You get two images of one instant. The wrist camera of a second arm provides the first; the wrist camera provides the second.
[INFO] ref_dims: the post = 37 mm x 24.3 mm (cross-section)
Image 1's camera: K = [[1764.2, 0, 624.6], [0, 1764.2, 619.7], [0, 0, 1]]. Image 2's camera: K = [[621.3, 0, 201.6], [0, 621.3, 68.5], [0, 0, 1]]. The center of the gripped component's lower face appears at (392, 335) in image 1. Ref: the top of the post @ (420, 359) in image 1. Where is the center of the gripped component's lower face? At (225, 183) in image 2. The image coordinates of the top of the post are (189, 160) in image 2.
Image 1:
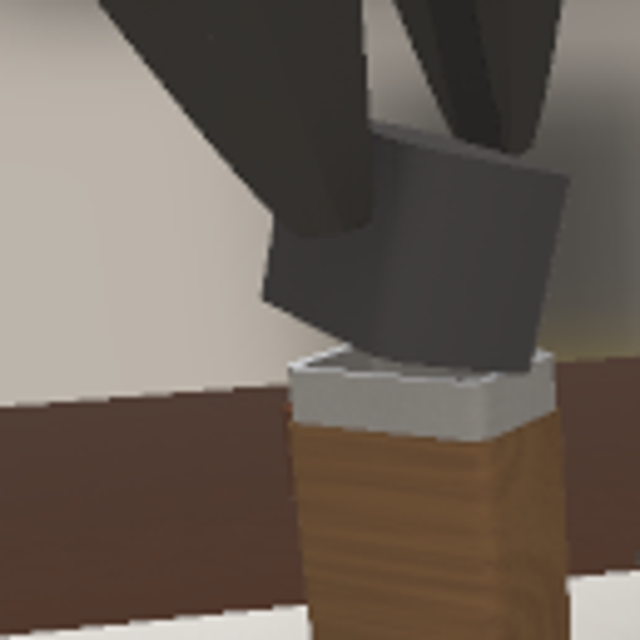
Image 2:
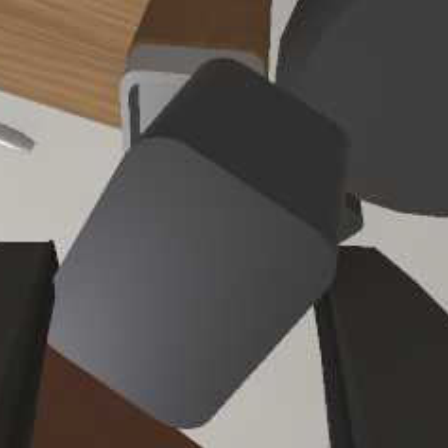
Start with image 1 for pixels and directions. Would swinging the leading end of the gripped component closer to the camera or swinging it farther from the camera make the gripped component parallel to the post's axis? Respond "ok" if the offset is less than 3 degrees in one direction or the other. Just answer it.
ok
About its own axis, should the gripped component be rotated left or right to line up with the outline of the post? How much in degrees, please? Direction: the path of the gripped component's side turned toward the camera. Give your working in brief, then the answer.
Across its leading end, its midline runs from (308, 325) to (471, 344)
Matched to the post, that would run from (336, 336) to (444, 333)
So it's rolled about 25° left
=> 25 degrees right
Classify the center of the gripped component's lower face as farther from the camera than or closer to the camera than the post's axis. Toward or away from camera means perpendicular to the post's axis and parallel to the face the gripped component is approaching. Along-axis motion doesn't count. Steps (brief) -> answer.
Image 1: leading end at (392, 335), post at (420, 359)
Image 2: leading end at (225, 183), post at (189, 160)
Let g be the gap along the axis, d the offset away from image 1's camera, and s the offset to the right in image 1
s ≈ -4.0 mm
In image 1 it looks 3.9 mm out along the axis: 0.98 g + 0.21 d = 3.9
In image 2 it looks 7.0 mm across the axis (right is positive): -0.73 d - 0.69 s = 7.0
Solving: g = 5.2 mm, d = -5.8 mm
=> Closer
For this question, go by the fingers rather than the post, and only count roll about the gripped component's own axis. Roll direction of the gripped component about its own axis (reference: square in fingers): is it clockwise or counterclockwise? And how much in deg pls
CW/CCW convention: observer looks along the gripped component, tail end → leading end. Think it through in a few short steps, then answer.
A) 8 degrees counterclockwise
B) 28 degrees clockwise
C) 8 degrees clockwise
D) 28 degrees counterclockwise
Across its leading end, its midline runs from (308, 325) to (471, 344)
Square in the fingers, that would run from (340, 338) to (440, 332)
So it's rolled about 28° clockwise
=> B
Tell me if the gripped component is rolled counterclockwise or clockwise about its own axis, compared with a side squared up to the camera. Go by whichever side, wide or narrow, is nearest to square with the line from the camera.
Counterclockwise
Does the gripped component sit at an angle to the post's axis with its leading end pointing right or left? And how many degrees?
15 degrees left
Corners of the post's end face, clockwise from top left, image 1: (278, 367), (369, 337), (561, 352), (479, 385)
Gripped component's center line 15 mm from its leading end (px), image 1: (411, 237)
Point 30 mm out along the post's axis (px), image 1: (405, 162)
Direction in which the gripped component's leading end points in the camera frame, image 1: [-0.22, 0.93, 0.28]
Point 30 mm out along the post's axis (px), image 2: (161, 300)
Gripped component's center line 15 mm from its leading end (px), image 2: (201, 232)
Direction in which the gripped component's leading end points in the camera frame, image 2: [0.28, -0.34, 0.90]
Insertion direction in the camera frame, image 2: [0.11, -0.53, 0.84]
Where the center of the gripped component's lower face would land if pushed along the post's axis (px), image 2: (228, 163)
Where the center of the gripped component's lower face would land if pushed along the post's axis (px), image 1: (395, 369)
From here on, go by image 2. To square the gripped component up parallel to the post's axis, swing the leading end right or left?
Left
